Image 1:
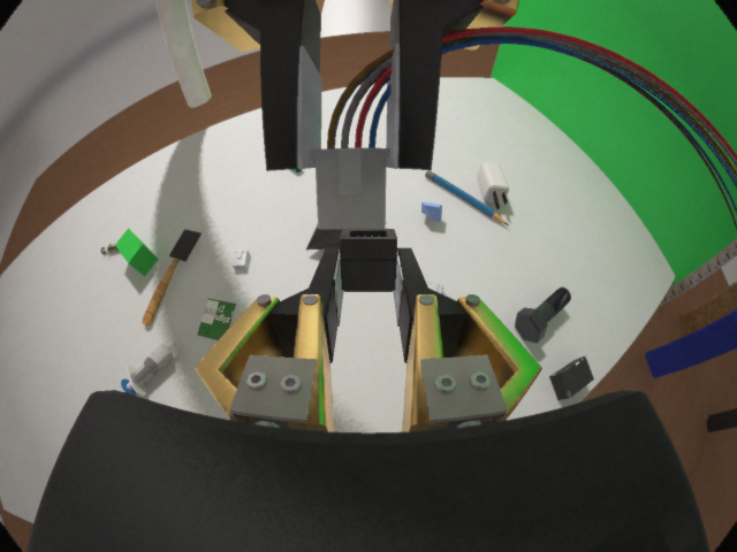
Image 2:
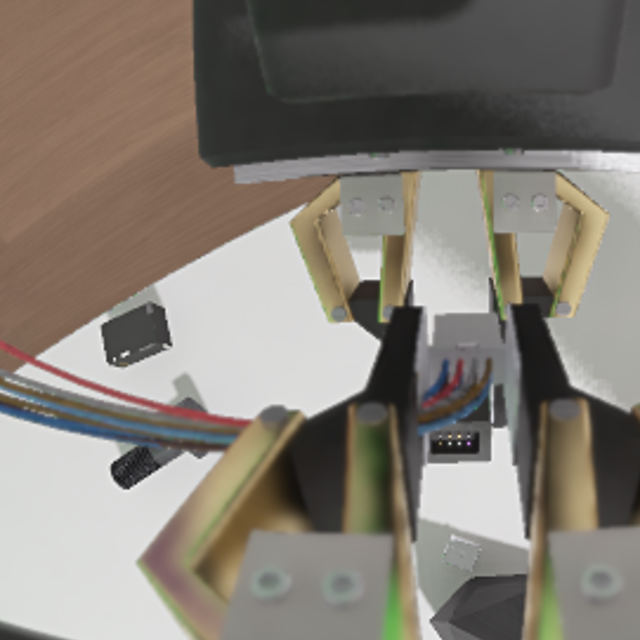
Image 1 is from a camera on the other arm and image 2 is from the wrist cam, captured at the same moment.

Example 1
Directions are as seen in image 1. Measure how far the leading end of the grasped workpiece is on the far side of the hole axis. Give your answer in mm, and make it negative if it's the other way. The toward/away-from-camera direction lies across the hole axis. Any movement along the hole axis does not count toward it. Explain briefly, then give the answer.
Image 1: leading end at (352, 224), hole at (368, 233)
Image 2: leading end at (465, 328), hole at (454, 443)
Let g be the gap along the axis, d the offset away from image 1's camera, and s the offset to the right in image 1
s ≈ -4.8 mm
In image 1 it looks 2.1 mm out along the axis: 0.96 g + 0.27 d + 0.01 s = 2.1
In image 2 it looks -27.3 mm out along the axis: 0.64 g + 0.77 d + 0.03 s = -27.3
Solving: g = 15.9 mm, d = -48.5 mm
=> -48.5
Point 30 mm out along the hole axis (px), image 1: (368, 161)
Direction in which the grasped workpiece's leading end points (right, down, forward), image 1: [0.00, 0.91, 0.42]
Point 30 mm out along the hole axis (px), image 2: (455, 513)
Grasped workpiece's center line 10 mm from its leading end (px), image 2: (466, 349)
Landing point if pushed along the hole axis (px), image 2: (464, 299)
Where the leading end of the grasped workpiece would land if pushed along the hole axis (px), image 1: (353, 286)
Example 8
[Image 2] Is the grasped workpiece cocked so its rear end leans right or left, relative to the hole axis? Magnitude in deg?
0°
